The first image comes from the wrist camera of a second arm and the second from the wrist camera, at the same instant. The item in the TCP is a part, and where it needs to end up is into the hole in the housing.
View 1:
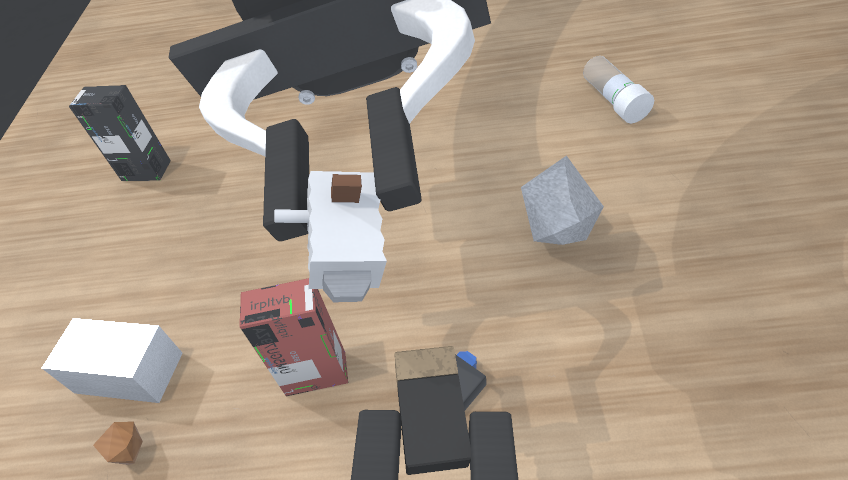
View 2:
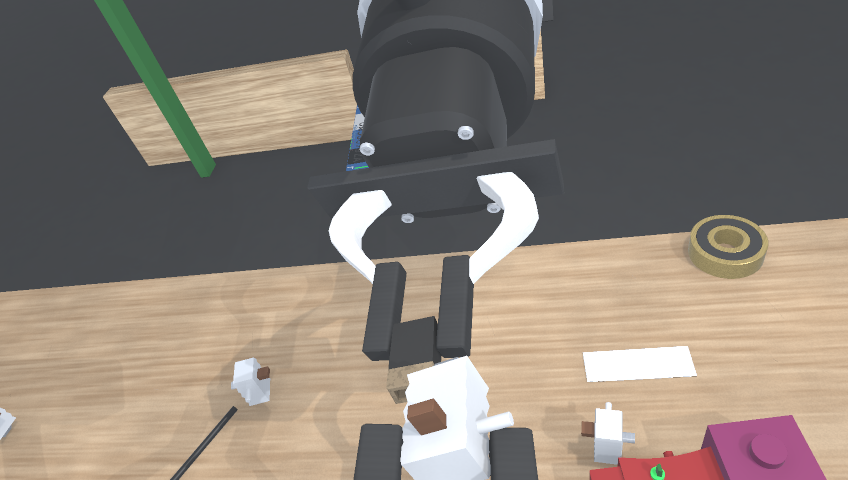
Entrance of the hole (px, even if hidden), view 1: (423,354)
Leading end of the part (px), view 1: (348,299)
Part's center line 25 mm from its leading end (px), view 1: (341,198)
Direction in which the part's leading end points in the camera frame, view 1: [0.12, 0.85, -0.51]
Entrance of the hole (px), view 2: (413,392)
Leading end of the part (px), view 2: (448,363)
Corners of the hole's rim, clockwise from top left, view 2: (393,391), (428,384), (433,394), (398,400)
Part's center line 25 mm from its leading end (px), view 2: (445,456)
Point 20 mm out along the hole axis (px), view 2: (408,461)
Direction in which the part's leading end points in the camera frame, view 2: [0.06, -0.58, 0.82]
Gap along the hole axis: 6.8 mm
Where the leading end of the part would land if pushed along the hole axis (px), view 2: (448,342)
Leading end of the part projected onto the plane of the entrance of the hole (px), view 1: (349,329)
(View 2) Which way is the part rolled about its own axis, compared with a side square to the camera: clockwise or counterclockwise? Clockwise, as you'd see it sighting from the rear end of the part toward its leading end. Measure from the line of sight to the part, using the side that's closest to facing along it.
Counterclockwise
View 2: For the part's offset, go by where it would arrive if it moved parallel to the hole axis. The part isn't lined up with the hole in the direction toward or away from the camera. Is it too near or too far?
Too near
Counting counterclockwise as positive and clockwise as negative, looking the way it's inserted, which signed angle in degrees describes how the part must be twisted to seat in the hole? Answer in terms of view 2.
-9°
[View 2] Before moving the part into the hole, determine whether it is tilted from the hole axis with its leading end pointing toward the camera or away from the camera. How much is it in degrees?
Away, 3°
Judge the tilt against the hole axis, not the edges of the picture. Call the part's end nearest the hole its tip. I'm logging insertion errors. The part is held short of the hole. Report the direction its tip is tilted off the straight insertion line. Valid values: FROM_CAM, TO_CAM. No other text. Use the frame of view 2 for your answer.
FROM_CAM
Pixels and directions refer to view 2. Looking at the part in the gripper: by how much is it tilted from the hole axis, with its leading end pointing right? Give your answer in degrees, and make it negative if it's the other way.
1
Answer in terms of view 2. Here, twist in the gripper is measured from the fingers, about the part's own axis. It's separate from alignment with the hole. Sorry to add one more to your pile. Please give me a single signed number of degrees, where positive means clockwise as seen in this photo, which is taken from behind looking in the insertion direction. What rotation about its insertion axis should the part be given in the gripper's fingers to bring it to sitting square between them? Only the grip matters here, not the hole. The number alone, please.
27
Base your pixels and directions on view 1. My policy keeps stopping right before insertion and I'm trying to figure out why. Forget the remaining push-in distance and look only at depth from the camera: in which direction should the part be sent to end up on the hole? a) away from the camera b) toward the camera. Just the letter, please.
a
